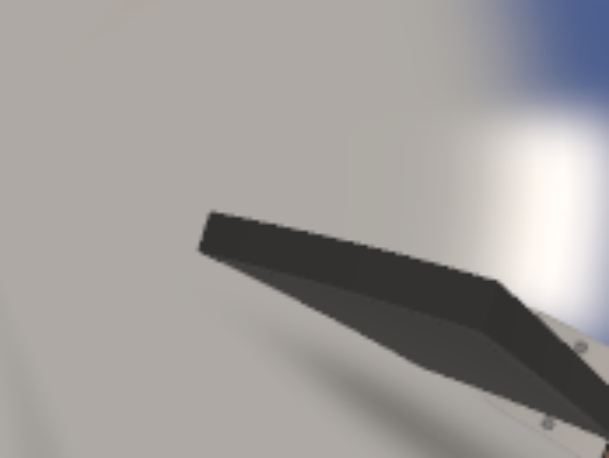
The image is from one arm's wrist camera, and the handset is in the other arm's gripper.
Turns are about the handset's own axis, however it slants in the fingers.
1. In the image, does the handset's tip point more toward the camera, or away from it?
toward
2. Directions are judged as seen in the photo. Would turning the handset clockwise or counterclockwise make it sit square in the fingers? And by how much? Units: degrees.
8 degrees clockwise
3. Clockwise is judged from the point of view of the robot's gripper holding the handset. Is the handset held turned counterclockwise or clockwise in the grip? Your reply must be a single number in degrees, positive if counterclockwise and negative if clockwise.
-8
